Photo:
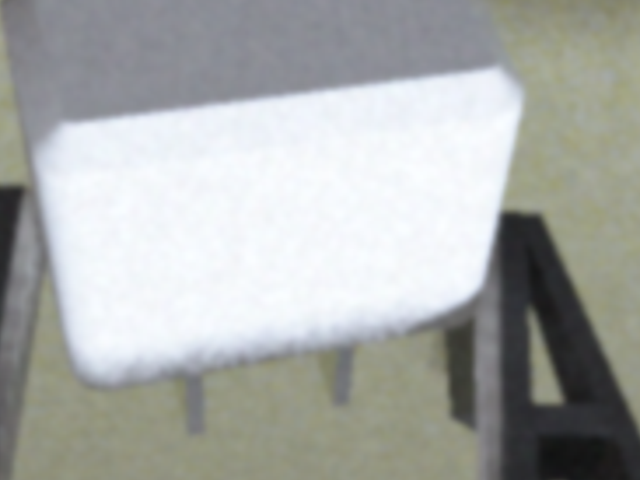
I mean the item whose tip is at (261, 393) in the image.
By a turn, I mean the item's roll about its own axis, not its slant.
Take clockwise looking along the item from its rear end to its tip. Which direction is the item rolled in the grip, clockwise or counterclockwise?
counterclockwise
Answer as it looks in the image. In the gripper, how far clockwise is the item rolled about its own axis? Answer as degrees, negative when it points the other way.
-18
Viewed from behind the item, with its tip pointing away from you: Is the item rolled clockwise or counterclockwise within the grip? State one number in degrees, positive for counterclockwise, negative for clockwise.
18
